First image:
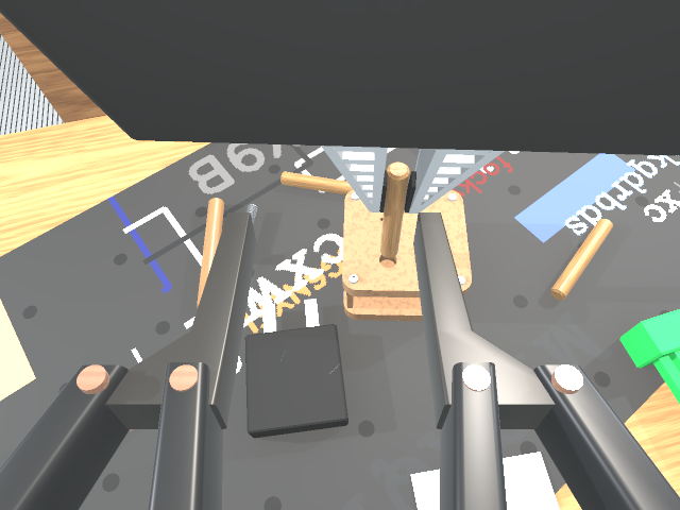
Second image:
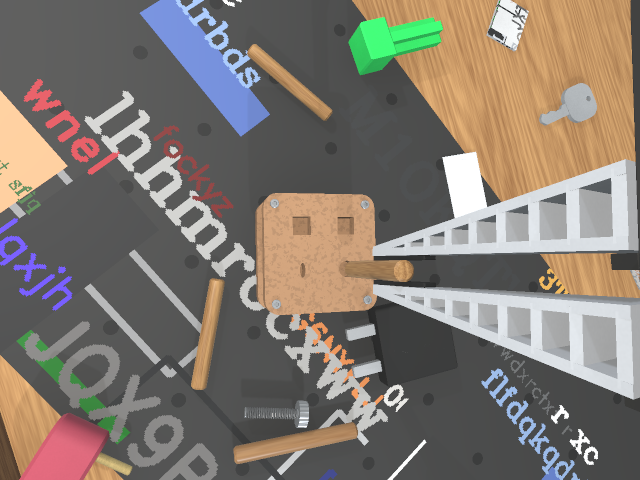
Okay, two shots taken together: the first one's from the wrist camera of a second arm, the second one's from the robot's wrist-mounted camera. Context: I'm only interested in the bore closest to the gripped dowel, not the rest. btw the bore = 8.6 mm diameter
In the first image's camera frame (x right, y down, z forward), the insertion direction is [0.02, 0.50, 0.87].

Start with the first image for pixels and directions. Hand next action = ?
It's lined up and straight, so guide it straight in.
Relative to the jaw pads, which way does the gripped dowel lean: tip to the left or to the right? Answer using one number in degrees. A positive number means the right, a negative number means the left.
0
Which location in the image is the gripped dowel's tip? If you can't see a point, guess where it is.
(389, 251)
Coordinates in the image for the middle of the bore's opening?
(388, 260)
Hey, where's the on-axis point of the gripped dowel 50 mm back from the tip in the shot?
(396, 185)
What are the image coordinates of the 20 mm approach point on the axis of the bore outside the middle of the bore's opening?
(390, 238)
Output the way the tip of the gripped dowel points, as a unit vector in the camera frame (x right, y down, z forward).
[0.02, 0.50, 0.87]
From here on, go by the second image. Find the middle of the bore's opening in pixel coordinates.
(346, 268)
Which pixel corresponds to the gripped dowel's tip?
(352, 269)
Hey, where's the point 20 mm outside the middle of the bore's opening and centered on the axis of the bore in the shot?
(360, 269)
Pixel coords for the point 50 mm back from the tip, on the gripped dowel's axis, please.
(394, 270)
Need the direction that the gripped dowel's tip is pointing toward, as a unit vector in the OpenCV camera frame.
[-0.26, 0.05, 0.96]
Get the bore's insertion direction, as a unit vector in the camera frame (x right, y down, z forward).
[-0.26, 0.05, 0.97]
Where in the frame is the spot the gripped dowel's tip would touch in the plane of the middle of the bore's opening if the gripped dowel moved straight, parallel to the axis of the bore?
(346, 268)
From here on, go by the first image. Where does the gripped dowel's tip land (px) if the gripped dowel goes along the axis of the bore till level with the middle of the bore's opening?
(388, 260)
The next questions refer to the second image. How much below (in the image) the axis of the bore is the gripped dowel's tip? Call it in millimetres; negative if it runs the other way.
0.0
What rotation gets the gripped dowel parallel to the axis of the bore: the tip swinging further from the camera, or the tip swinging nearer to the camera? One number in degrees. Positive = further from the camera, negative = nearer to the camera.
0
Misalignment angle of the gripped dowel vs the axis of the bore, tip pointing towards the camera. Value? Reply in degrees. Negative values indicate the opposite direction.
0
